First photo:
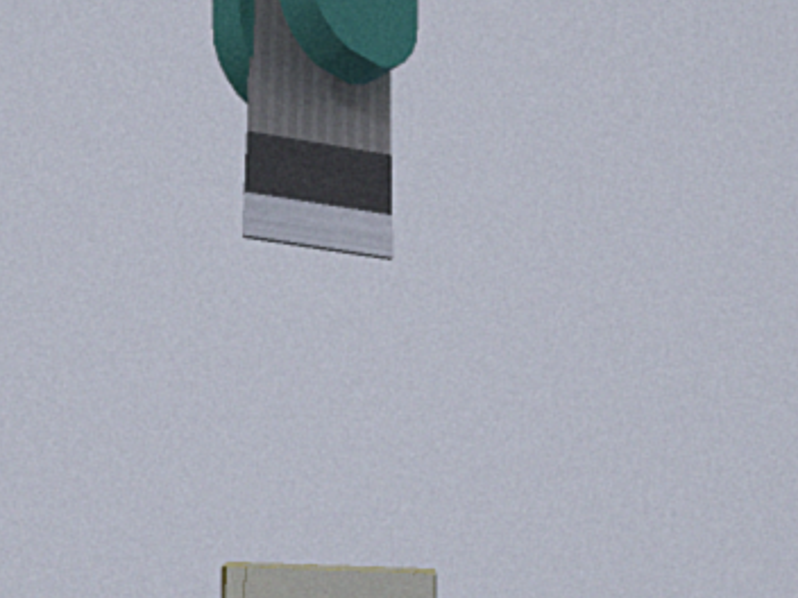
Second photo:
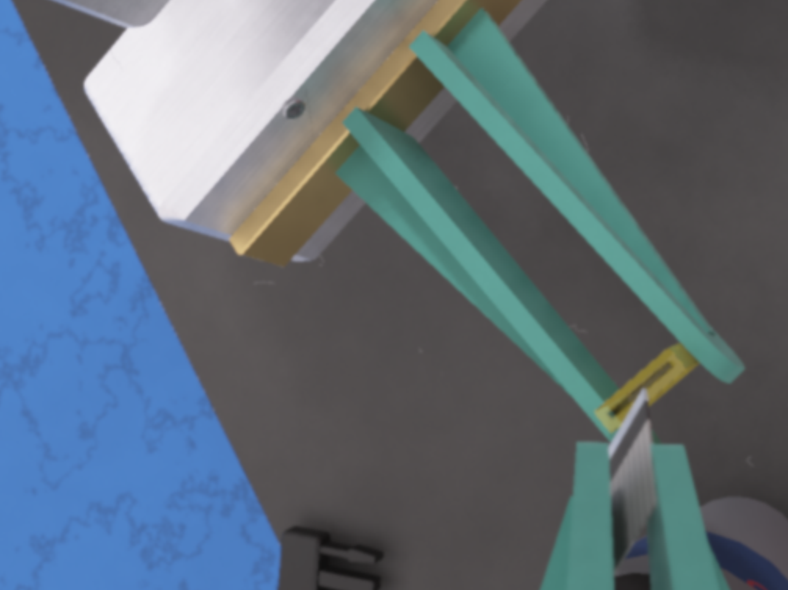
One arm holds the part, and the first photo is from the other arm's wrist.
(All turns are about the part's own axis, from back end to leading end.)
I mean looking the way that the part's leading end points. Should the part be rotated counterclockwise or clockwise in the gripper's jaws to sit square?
counterclockwise
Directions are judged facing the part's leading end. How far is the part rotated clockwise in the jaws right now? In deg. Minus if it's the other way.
-26.6
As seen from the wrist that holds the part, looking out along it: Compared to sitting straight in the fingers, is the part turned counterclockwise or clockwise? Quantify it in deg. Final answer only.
clockwise, 26.6°
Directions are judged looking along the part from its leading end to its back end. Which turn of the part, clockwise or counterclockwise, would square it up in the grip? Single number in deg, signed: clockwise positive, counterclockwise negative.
26.6
